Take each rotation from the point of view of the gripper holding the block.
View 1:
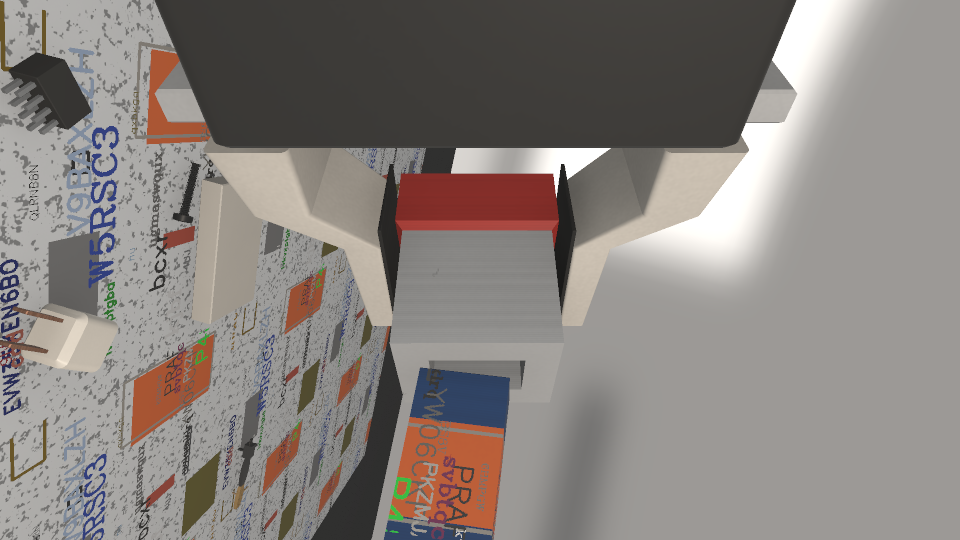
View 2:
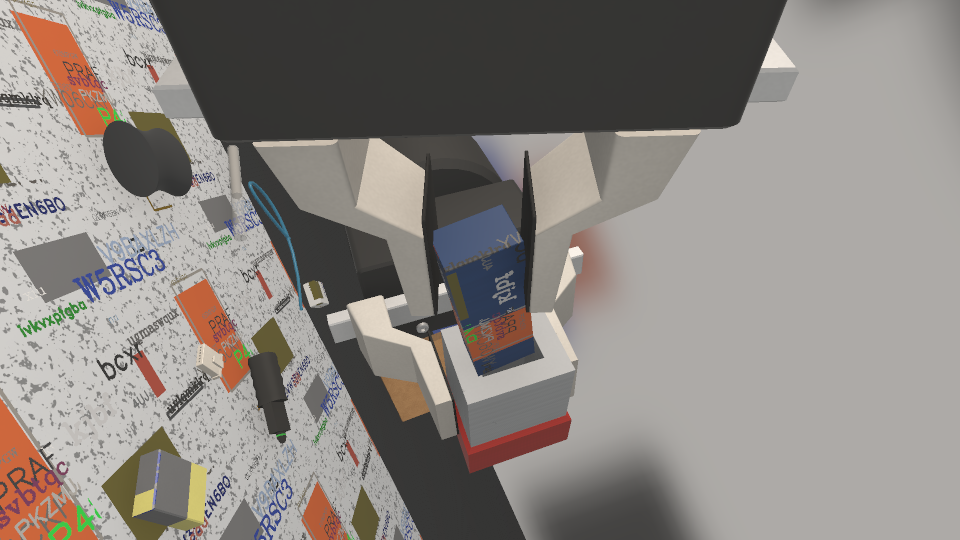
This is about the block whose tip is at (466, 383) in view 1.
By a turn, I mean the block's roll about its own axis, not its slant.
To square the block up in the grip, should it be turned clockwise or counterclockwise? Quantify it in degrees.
Clockwise, 20 deg
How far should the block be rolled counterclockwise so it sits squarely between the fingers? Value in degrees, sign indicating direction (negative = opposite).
-20
